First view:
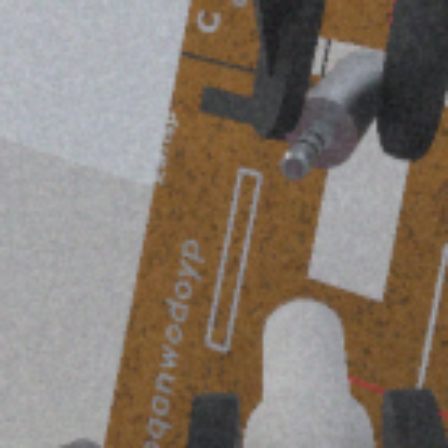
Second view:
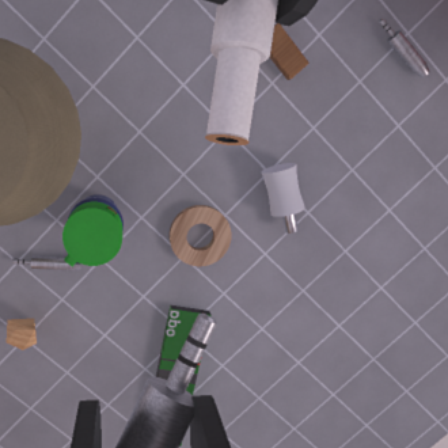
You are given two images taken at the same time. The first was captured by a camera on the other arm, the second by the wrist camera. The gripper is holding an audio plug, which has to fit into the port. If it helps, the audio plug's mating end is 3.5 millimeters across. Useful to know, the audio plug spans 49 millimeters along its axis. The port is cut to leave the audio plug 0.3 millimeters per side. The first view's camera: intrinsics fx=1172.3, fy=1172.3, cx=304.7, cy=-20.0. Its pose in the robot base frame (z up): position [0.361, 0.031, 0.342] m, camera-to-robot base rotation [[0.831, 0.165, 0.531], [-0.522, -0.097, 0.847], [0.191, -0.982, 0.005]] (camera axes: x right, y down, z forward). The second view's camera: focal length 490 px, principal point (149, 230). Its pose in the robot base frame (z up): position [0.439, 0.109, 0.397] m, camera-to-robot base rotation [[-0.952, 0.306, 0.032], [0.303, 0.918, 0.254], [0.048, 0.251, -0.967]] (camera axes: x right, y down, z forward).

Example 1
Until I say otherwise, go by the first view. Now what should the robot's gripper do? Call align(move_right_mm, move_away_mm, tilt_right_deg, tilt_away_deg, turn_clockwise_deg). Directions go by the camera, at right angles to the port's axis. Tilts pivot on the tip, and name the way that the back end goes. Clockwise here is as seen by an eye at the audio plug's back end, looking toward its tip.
align(0.1, 2.9, -16, -6, 0)
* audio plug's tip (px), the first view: (293, 167)
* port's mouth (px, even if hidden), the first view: (303, 333)
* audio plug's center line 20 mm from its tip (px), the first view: (331, 120)
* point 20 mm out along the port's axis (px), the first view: (297, 232)
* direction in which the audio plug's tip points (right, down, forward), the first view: [-0.24, 0.16, -0.96]
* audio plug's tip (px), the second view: (208, 316)
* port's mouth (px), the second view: (226, 139)
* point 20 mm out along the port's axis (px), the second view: (210, 252)
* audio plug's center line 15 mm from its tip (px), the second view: (171, 396)
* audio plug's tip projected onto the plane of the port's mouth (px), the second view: (235, 137)
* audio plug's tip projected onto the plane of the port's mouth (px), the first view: (300, 305)
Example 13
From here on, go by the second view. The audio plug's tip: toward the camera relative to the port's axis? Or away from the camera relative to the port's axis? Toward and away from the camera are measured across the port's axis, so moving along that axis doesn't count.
toward
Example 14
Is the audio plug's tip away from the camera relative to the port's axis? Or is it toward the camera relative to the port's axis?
toward
